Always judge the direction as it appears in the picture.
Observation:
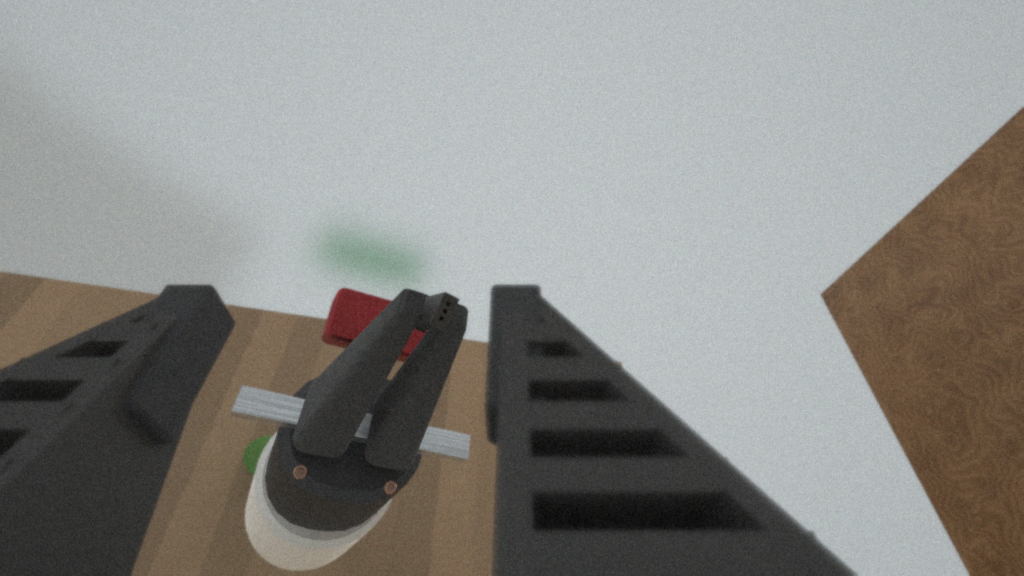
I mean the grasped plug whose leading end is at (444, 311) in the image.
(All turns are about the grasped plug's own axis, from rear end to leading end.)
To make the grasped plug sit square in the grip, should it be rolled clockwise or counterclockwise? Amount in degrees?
9° counterclockwise
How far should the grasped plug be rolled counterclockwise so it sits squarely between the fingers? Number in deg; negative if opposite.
9
